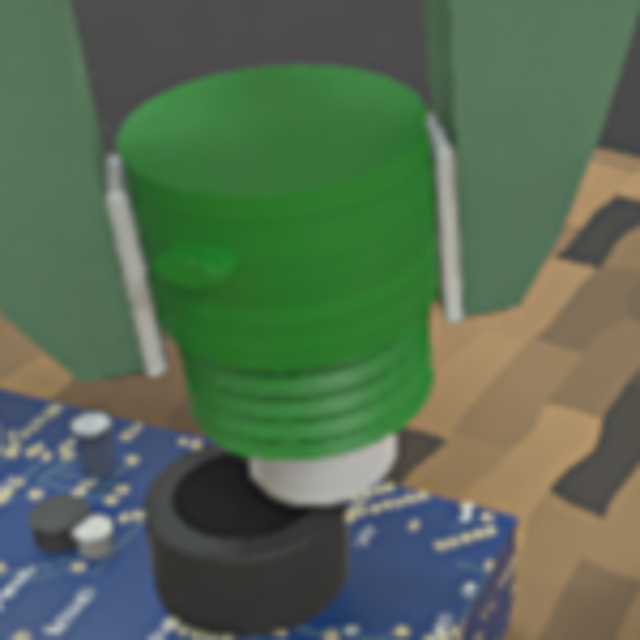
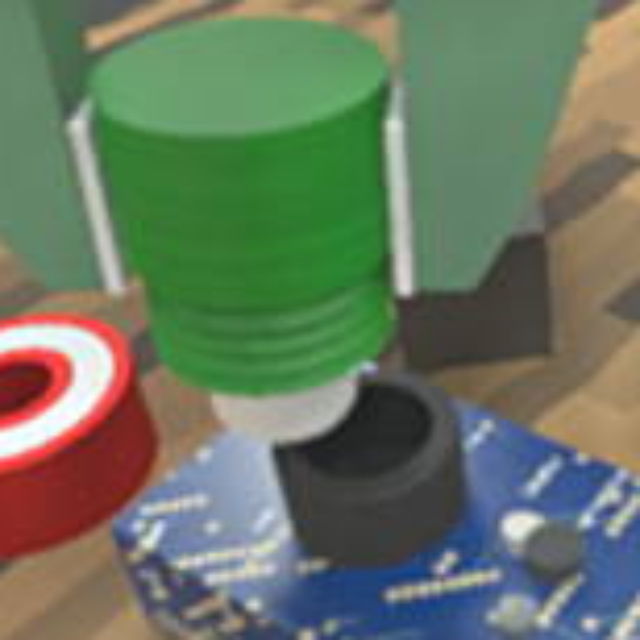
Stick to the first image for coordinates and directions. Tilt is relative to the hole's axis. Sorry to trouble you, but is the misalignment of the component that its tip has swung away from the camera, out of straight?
Yes
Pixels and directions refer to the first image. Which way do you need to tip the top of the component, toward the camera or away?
away
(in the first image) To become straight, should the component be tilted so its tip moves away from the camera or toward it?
It should be tilted so its tip moves toward the camera.
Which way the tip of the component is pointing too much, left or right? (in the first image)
It points too much to the right.
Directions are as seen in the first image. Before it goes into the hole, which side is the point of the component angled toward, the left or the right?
It's angled toward the right.
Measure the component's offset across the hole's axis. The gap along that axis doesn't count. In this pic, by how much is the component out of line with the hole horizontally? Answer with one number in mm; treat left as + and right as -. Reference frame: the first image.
-9.2 mm
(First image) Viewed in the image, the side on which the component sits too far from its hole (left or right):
Right
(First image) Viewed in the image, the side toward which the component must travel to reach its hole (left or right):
Left
